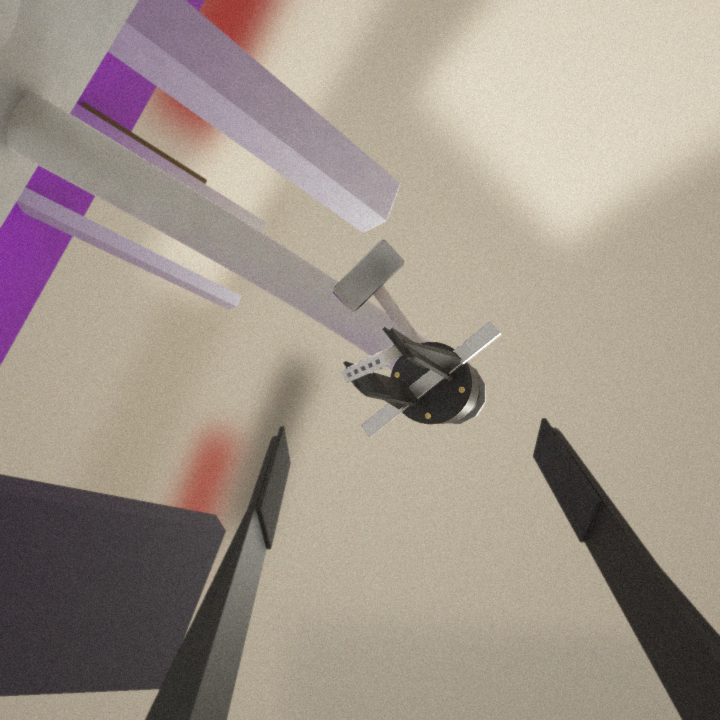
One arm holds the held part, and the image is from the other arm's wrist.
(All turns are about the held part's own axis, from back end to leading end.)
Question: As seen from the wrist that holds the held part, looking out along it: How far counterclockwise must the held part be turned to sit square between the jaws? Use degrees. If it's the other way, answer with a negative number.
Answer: -15

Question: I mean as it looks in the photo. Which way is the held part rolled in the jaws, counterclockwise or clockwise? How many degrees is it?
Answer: Clockwise, 15 degrees
